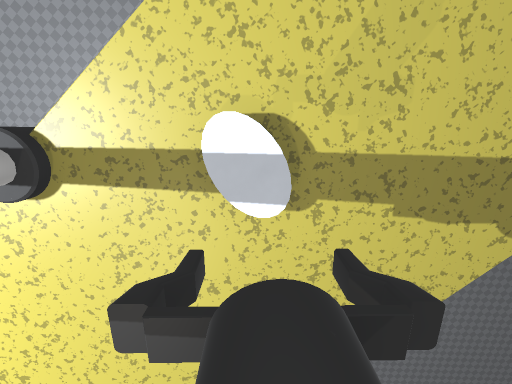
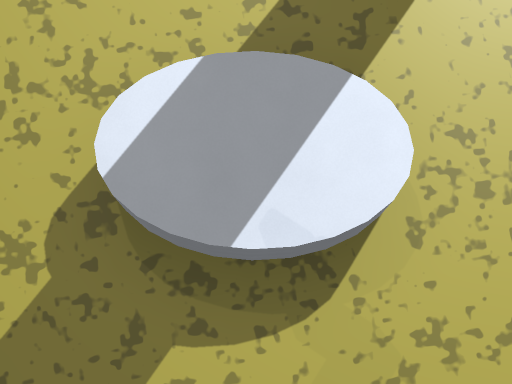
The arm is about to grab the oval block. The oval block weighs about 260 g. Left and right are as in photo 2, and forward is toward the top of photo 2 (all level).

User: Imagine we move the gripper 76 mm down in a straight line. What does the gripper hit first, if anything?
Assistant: Nothing
